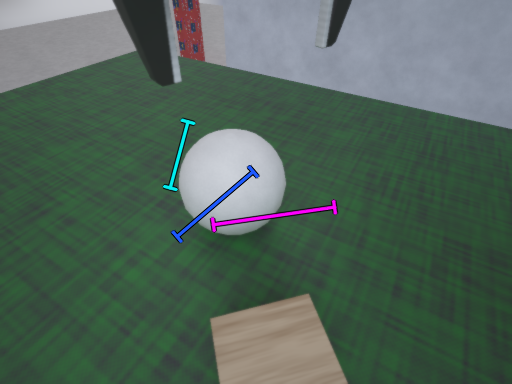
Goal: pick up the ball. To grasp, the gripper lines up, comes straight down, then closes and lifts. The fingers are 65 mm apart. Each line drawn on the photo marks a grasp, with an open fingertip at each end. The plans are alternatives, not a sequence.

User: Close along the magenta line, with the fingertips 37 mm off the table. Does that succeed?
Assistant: No.

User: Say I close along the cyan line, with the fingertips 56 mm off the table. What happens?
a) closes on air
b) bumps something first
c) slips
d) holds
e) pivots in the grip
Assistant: a

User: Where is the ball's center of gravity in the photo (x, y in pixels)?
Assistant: (233, 182)
